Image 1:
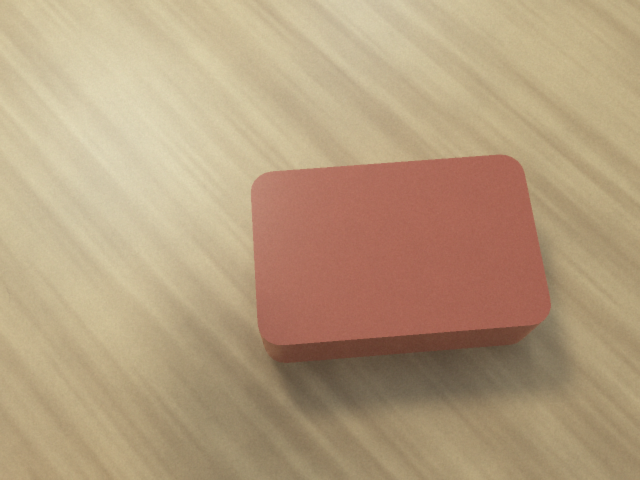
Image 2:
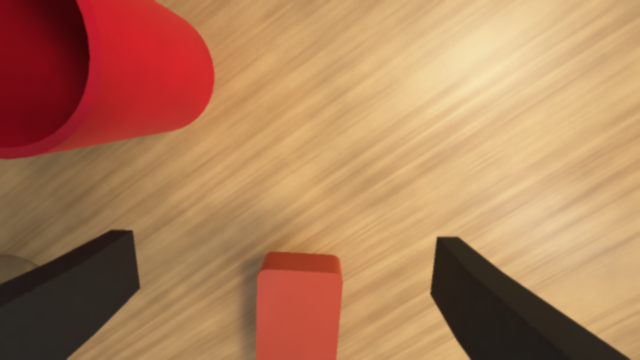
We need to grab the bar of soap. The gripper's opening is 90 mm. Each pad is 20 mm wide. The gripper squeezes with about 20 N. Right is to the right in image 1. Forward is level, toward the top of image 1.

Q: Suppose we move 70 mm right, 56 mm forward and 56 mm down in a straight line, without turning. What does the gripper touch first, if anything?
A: Nothing
